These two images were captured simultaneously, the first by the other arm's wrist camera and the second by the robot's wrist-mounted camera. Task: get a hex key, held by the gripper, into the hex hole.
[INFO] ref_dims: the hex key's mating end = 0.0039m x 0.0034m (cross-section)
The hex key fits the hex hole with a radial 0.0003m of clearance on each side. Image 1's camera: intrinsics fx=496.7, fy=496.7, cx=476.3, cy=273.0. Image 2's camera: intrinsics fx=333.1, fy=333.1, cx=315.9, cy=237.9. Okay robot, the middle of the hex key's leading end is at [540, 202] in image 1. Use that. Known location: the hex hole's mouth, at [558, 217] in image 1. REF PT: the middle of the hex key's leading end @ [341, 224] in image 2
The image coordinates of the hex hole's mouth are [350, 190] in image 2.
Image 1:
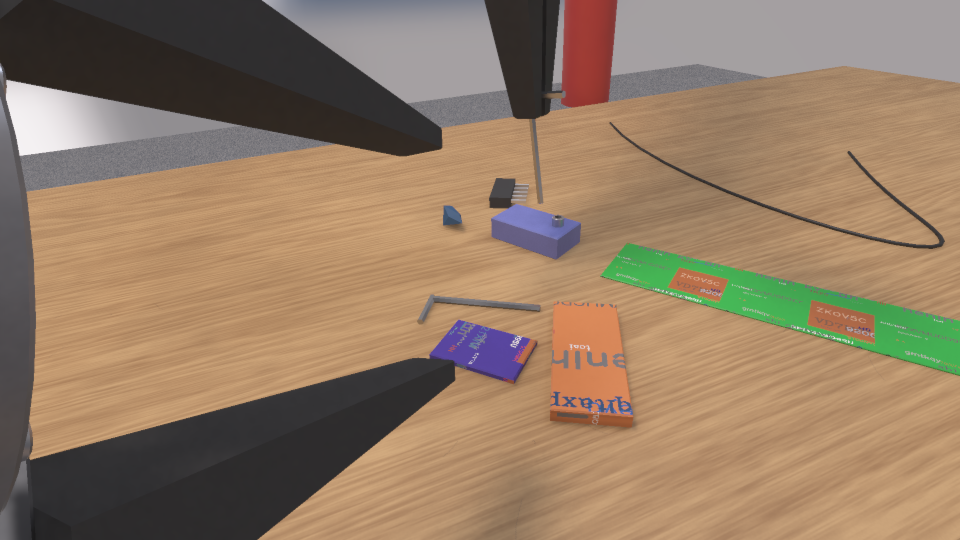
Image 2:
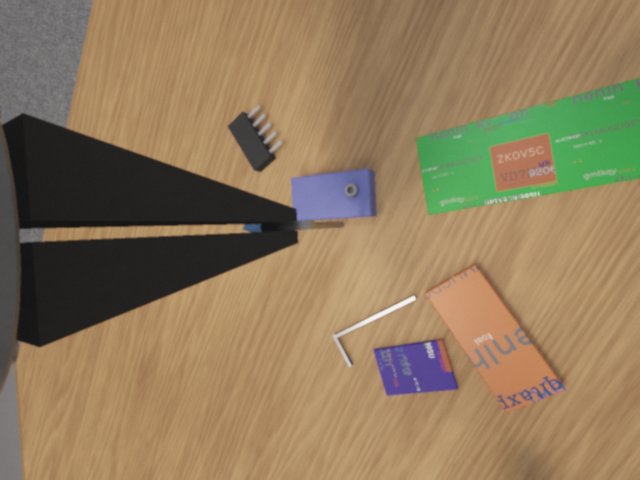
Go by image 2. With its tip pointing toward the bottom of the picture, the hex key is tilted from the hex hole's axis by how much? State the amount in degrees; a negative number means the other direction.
-1
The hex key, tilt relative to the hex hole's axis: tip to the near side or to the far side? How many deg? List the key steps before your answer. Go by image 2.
If it were straight, the hex key would be seen about 20° from end-on
It's seen about 28° from end-on
Its rear end leans 28 - 20 = 8° to the far side, so its tip points to the near side
Answer: 8 deg to the near side
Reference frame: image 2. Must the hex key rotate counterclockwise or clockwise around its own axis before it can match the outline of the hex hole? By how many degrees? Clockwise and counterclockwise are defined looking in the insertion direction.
Unclear from this view: probably between 24 deg clockwise and 13 deg counterclockwise. A closer look or another angle would help.
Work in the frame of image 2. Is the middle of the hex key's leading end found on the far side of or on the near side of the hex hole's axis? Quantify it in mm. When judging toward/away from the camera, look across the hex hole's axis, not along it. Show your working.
Image 2: tip at [341, 224], hex hole at [350, 190]
Image 1: tip at [540, 202], hex hole at [558, 217]
Let g be the gap along the axis, d the offset away from image 2's camera, and s the offset downward in image 2
s ≈ 20.0 mm
In image 2 it looks 0.1 mm out along the axis: 0.32 g + 0.94 d - 0.15 s = 0.1
In image 1 it looks 8.1 mm out along the axis: 0.9 g + 0.28 d - 0.33 s = 8.1
Solving: g = 17.1 mm, d = -2.5 mm
Answer: 2.5 mm to the near side
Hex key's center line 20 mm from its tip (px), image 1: [537, 170]
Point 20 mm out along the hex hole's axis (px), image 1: [559, 188]
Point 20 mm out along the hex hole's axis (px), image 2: [338, 187]
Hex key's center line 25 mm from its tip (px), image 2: [317, 225]
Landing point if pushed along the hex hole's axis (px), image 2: [351, 223]
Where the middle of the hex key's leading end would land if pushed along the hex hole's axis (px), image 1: [539, 228]
